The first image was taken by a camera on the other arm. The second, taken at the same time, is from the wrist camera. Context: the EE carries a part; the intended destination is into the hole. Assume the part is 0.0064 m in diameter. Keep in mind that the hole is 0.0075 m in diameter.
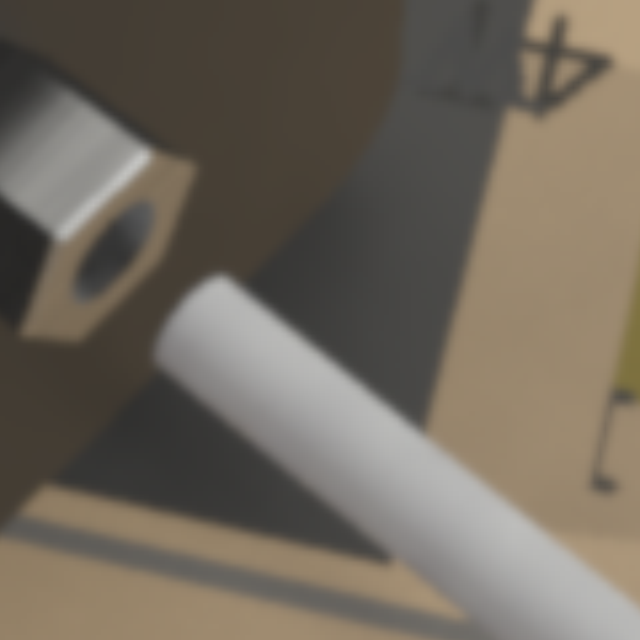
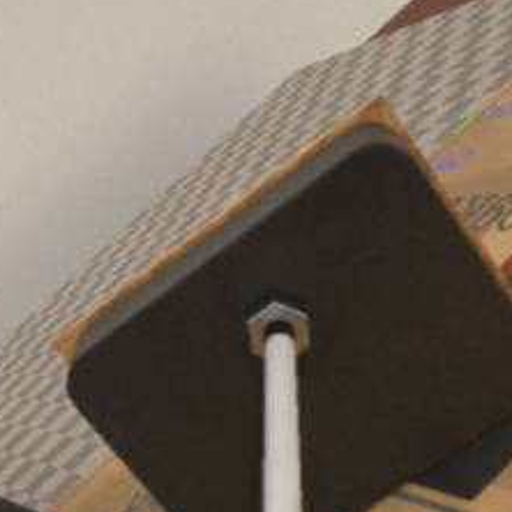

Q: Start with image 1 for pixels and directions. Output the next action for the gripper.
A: It's lined up and straight, so push it straight in.
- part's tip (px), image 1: (192, 322)
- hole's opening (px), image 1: (113, 252)
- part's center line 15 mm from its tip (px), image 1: (385, 477)
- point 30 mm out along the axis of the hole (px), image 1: (511, 555)
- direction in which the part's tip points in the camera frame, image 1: [-0.74, -0.59, 0.34]
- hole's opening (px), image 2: (278, 335)
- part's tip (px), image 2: (280, 347)
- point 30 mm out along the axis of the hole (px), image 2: (282, 383)
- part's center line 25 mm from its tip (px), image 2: (280, 391)
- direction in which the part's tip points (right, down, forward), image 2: [0.01, -0.50, 0.86]
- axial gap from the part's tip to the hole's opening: 6.5 mm
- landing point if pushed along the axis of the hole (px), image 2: (279, 337)
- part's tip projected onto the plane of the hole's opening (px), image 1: (111, 260)

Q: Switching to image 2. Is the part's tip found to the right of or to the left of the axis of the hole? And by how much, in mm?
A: right, 0.1 mm
